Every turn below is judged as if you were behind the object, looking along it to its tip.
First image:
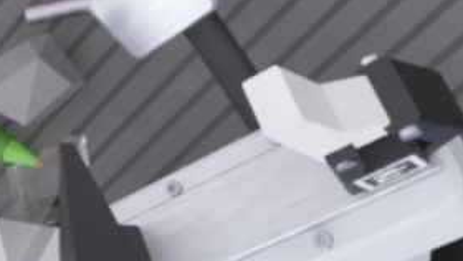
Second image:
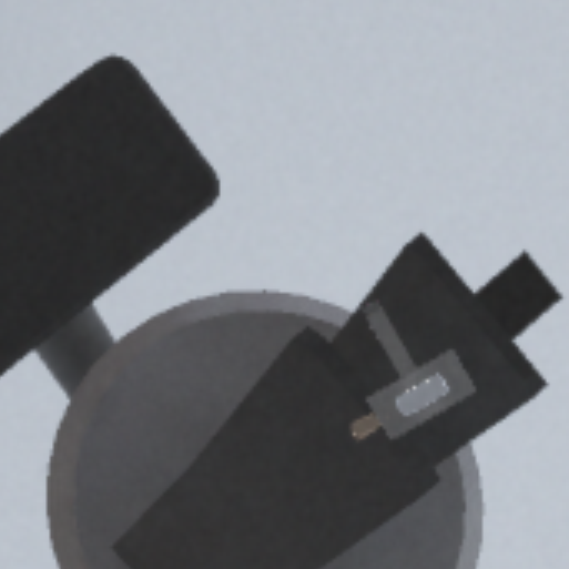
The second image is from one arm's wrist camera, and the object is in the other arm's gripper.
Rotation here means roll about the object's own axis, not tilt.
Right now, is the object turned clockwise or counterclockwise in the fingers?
counterclockwise

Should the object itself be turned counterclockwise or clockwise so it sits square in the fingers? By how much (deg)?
clockwise, 10 degrees
